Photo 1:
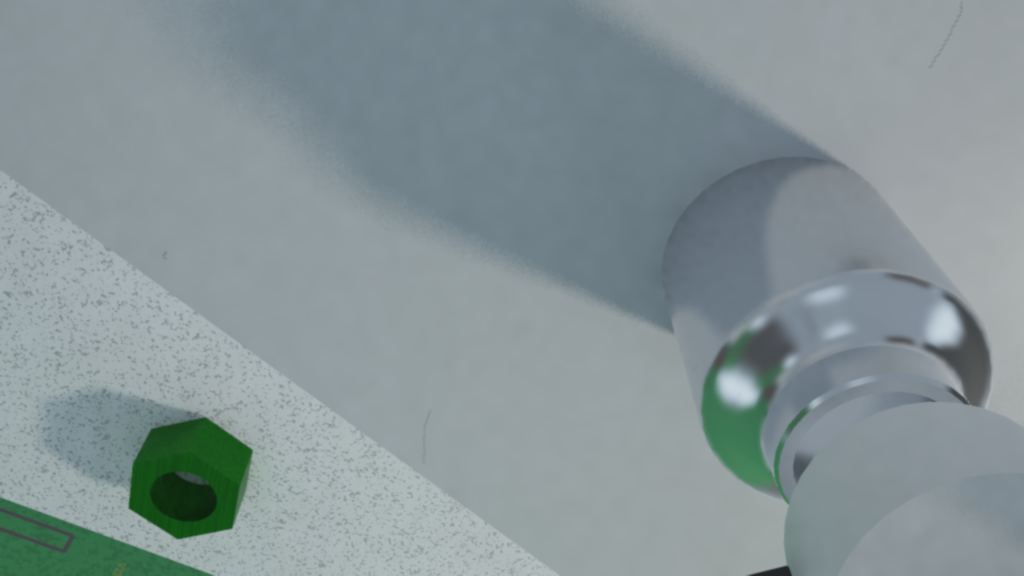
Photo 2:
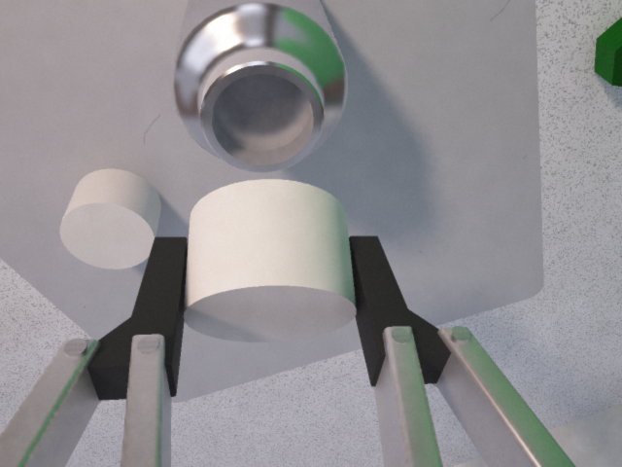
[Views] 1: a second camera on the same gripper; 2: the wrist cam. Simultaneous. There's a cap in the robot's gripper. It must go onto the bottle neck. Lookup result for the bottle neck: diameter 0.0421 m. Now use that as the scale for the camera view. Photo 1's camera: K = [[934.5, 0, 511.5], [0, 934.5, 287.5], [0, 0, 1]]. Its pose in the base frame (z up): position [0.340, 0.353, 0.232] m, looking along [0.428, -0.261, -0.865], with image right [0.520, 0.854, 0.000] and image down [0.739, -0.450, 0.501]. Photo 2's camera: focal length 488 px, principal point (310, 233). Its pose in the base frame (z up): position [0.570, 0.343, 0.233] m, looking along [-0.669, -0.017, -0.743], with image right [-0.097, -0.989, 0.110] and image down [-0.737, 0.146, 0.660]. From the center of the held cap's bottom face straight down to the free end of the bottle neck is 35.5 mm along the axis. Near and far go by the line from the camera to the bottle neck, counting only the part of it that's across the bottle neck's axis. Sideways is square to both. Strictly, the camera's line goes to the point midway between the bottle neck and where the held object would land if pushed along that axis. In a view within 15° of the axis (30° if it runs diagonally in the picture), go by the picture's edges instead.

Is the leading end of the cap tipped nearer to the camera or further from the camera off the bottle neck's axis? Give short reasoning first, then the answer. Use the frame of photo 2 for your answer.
If it were straight, the cap would be seen about 40° from end-on
It's seen about 60° from end-on
Its rear end leans 60 - 40 = 20° further from the camera, so its leading end points nearer to the camera
Answer: nearer
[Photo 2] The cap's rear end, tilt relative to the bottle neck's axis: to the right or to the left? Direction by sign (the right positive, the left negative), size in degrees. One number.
-3
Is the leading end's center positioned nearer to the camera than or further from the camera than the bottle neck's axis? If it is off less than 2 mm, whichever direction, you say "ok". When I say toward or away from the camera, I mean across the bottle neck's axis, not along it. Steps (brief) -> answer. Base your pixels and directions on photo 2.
Photo 2: leading end at (269, 222), bottle neck at (263, 122)
Photo 1: leading end at (929, 537), bottle neck at (877, 459)
Let g be the gap along the axis, d the offset away from photo 2's camera, and s the offset to the right in photo 2
s ≈ -0.4 mm
In photo 2 it looks 29.9 mm out along the axis: 0.48 g + 0.88 d = 29.9
In photo 1 it looks 14.6 mm out along the axis: 0.7 g - 0.71 d - 0.06 s = 14.6
Solving: g = 35.6 mm, d = 14.6 mm
Answer: further
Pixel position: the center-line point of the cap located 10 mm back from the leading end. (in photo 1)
(950, 566)
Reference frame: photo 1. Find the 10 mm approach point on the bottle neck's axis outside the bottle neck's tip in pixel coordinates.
(894, 492)
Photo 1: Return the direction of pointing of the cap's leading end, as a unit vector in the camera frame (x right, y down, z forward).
[0.11, -0.19, 0.98]
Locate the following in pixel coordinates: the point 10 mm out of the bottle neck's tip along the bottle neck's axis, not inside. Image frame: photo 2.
(264, 137)
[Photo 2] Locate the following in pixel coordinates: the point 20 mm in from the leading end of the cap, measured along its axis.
(270, 283)
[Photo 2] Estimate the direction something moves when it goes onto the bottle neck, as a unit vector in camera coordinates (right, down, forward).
[-0.11, -0.66, 0.74]
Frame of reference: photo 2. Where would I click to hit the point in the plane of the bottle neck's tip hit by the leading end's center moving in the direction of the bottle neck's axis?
(264, 159)
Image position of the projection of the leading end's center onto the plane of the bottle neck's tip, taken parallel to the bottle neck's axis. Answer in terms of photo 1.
(860, 407)
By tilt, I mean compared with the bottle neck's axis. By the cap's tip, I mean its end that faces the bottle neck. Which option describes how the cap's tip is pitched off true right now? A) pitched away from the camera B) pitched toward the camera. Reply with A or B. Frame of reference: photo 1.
A
